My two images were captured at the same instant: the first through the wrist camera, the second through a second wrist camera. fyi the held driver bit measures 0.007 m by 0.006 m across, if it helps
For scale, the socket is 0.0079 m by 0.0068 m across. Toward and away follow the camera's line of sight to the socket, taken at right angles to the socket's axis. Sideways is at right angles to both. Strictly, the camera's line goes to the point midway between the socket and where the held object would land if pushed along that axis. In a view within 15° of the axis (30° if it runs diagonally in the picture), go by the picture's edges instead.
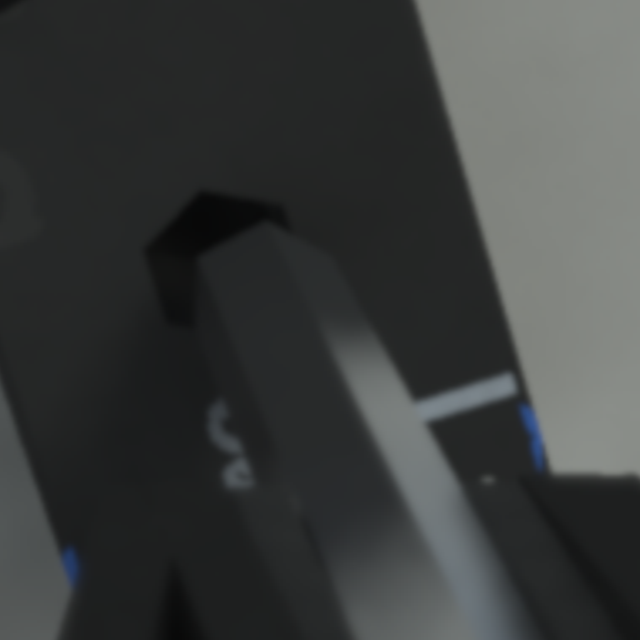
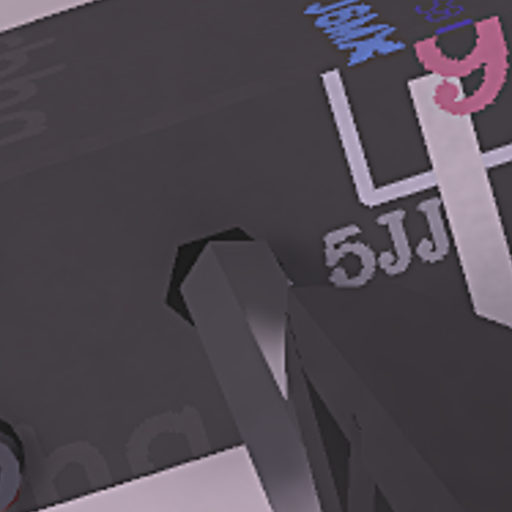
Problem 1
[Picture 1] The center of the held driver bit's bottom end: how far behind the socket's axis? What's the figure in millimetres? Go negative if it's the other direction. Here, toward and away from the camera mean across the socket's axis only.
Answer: +0.6

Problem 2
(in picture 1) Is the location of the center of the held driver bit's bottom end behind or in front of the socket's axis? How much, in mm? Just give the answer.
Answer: 0.6 mm behind

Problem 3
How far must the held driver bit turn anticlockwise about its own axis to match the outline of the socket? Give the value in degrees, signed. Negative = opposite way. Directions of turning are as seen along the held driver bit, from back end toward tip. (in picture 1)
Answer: +18

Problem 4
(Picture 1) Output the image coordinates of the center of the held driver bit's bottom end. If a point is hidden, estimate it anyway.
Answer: (261, 288)

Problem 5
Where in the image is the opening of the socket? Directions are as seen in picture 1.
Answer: (224, 264)

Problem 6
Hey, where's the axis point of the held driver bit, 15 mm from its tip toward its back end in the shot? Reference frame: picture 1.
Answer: (341, 461)

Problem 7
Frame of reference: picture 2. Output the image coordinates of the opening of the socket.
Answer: (223, 283)

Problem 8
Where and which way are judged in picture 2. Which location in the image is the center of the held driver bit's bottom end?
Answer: (234, 282)

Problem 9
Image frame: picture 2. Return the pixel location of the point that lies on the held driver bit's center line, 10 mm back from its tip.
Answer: (274, 364)

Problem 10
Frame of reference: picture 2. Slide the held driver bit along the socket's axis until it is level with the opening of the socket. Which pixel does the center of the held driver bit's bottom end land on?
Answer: (226, 266)

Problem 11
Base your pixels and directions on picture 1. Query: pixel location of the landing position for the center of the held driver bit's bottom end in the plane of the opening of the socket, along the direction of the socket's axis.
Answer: (249, 266)
